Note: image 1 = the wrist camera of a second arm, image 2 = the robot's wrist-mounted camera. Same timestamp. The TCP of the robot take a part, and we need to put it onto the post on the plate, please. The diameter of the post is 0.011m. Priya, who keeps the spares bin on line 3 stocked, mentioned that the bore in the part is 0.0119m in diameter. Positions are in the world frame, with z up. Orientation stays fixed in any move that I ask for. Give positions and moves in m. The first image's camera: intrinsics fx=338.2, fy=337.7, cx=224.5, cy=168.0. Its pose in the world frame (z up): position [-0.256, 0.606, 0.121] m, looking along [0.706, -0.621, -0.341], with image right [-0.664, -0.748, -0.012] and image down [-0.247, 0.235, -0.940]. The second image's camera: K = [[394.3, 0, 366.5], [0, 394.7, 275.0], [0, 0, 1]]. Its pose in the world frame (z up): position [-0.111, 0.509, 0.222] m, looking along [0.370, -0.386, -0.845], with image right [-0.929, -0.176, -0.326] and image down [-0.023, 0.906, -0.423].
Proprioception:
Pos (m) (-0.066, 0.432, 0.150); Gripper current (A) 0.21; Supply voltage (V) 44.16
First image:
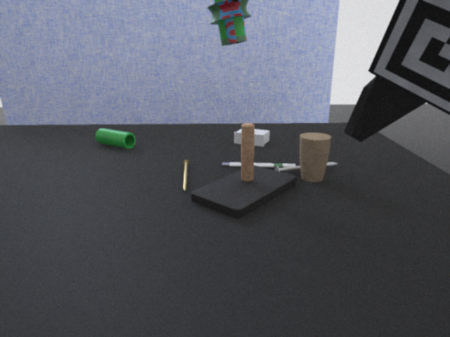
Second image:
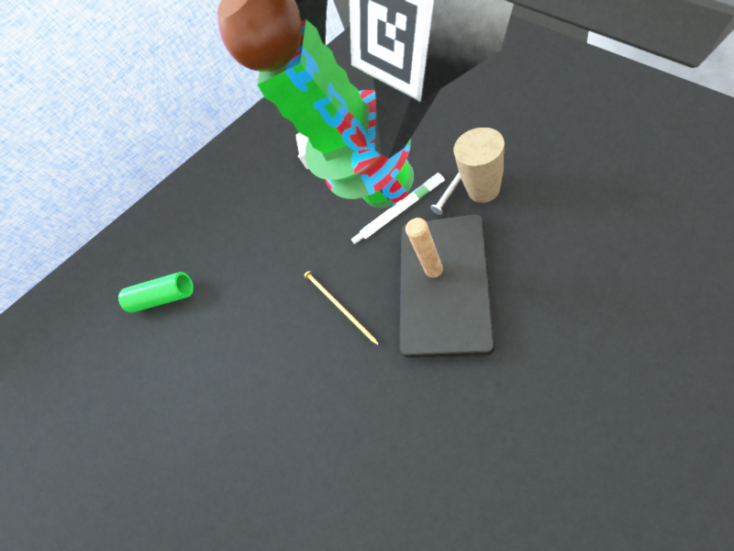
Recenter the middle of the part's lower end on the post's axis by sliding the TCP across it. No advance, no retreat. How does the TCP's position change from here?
(0.008, -0.023, 0.000)
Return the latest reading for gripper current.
0.21 A
